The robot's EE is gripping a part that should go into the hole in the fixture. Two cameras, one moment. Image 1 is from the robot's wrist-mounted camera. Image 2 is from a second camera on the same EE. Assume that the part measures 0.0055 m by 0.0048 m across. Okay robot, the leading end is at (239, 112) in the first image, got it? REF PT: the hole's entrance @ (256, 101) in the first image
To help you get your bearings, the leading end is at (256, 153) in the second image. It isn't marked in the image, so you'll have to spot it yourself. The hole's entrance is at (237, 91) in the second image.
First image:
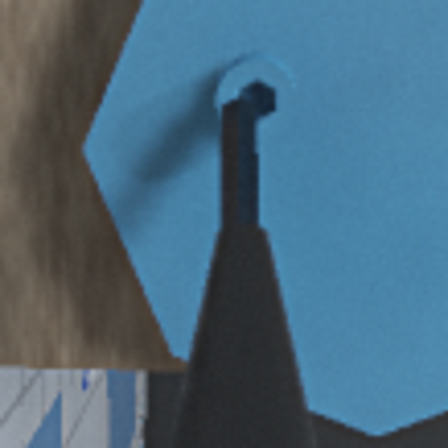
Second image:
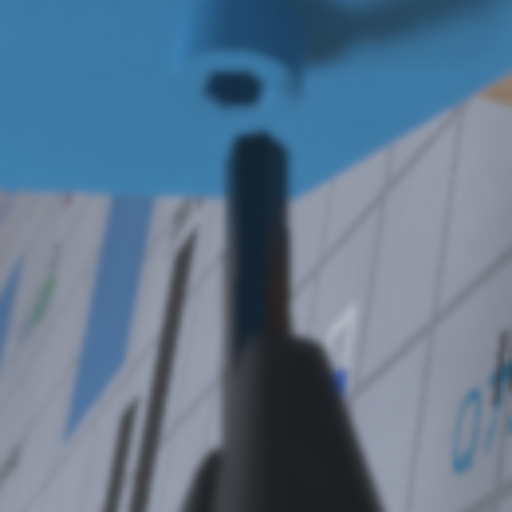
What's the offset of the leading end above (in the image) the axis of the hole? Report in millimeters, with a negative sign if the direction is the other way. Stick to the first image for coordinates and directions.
-0.3
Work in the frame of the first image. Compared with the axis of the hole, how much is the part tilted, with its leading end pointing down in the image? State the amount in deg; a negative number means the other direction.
-22
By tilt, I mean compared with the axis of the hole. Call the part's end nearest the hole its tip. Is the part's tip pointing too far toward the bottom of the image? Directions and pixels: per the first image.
No
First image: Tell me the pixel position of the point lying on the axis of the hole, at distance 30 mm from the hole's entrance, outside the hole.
(256, 150)
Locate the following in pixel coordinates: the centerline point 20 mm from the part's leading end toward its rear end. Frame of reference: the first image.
(239, 201)
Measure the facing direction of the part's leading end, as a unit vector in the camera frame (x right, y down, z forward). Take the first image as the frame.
[0.00, -0.61, 0.79]
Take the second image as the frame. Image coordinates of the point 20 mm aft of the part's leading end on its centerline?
(257, 293)
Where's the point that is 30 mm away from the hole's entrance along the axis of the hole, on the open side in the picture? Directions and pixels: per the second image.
(197, 389)
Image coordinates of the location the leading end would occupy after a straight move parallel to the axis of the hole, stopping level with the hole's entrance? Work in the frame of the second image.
(263, 96)
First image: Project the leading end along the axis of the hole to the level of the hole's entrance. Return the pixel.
(240, 103)
